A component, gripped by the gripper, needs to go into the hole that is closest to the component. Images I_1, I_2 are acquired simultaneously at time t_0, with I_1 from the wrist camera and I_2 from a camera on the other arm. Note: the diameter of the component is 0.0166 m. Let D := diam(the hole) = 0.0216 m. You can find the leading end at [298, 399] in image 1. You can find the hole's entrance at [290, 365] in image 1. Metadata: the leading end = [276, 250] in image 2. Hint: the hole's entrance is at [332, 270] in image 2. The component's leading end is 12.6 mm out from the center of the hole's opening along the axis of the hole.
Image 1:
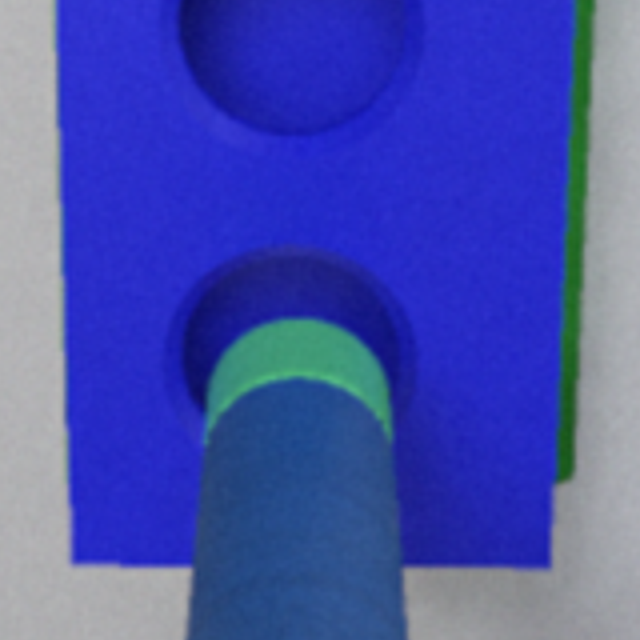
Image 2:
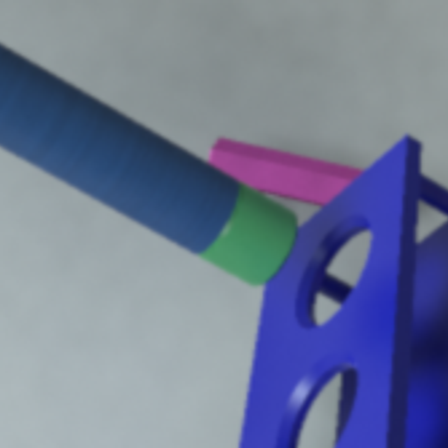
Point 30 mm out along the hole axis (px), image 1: [288, 498]
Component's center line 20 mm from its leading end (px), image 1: [297, 493]
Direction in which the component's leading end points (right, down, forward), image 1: [0.00, -0.30, 0.95]
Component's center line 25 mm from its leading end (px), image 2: [168, 189]
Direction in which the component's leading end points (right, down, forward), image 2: [0.83, 0.50, 0.26]
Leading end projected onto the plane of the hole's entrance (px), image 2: [328, 279]
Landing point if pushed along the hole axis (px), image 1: [298, 348]
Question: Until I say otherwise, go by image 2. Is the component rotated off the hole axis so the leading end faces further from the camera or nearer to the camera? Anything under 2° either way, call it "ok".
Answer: ok
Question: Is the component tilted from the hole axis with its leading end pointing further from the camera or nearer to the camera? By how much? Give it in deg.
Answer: 0°
